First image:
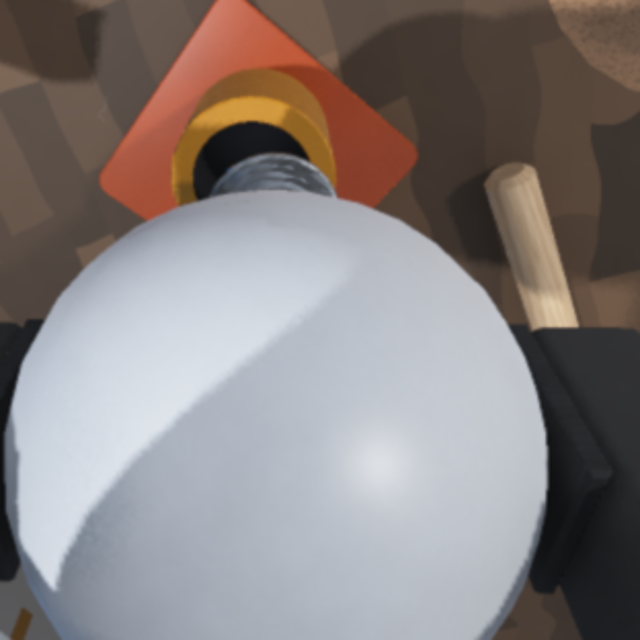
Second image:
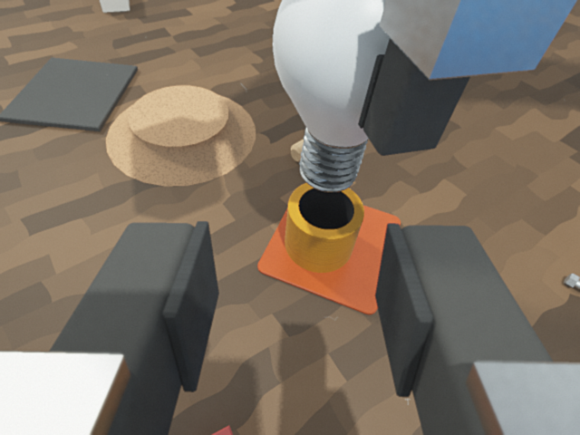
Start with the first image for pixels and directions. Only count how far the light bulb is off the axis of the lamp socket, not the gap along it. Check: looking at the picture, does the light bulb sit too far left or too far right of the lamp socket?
Too far right
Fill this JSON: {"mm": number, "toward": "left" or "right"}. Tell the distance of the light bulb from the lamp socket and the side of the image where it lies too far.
{"mm": 5, "toward": "right"}
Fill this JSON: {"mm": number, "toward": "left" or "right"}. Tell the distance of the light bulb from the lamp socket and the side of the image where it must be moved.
{"mm": 5, "toward": "left"}
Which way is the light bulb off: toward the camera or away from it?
Toward the camera, 1 mm.
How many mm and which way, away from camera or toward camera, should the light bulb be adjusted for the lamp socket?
1 mm away from the camera.
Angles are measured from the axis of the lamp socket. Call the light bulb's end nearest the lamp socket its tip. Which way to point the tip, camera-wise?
Away from the camera.
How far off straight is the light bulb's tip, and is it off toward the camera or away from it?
1.8°, toward the camera
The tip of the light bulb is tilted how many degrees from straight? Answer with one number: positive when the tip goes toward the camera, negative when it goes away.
+1.8°
